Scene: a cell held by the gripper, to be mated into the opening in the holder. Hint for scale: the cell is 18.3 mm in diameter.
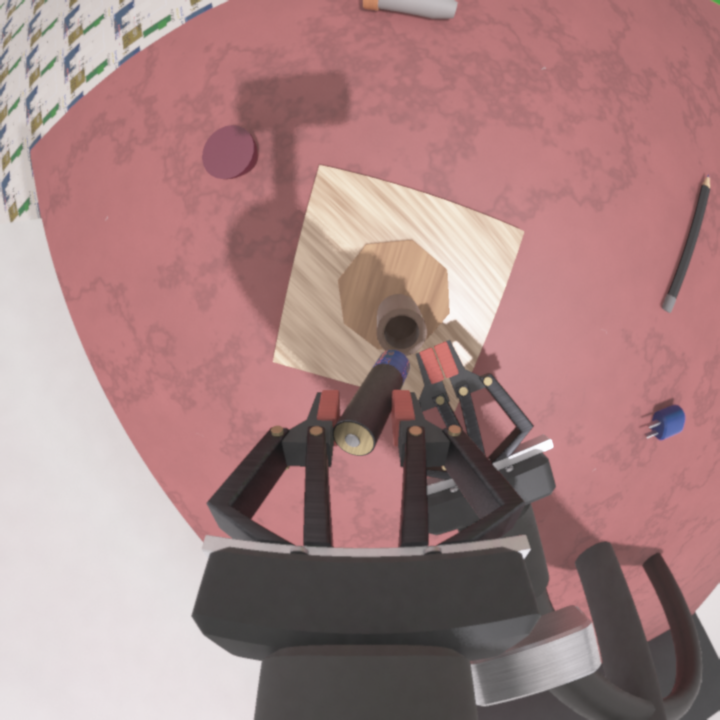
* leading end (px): [393, 364]
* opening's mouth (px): [401, 333]
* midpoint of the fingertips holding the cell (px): [365, 404]
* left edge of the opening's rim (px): [384, 335]
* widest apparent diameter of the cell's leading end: 33 px
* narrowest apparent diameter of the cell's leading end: 28 px
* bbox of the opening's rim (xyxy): [384, 315, 419, 349]
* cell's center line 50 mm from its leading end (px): [365, 417]
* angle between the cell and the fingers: 18°
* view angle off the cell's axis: 31°
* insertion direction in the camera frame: [0.04, -0.37, 0.93]
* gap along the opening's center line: 12 mm
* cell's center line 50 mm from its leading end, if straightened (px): [397, 410]
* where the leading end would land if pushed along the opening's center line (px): [393, 356]
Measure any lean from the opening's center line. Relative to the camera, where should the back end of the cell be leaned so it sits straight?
Toward the camera
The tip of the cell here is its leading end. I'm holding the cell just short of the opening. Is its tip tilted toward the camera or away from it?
Toward the camera.
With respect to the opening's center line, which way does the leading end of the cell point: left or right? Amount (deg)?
right, 16°
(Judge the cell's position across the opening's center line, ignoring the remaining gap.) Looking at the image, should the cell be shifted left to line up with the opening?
No
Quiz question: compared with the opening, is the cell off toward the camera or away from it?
Away from it
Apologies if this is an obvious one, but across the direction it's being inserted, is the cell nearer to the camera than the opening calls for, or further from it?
further
